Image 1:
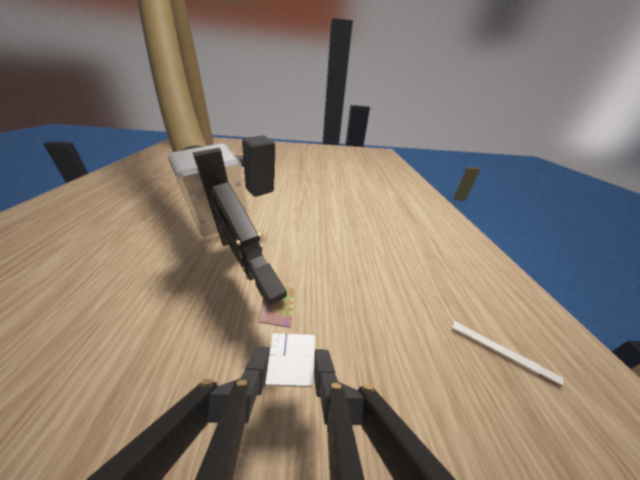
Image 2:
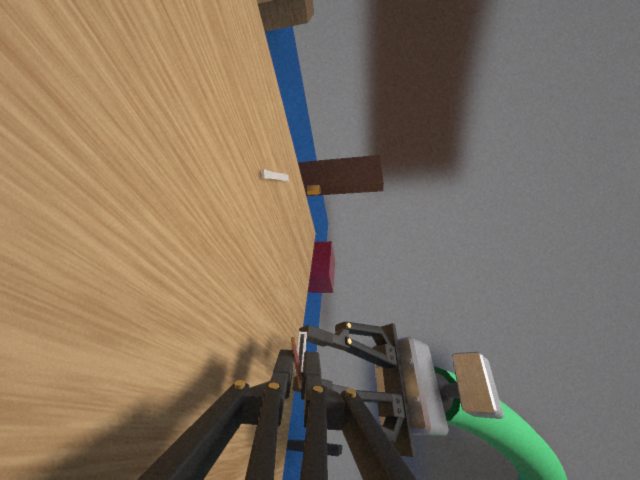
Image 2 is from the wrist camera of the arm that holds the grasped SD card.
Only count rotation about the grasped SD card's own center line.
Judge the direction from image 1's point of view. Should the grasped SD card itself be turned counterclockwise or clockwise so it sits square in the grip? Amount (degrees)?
counterclockwise, 19 degrees

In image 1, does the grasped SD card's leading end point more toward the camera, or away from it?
toward

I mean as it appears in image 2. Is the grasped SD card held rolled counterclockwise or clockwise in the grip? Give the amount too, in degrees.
counterclockwise, 19 degrees
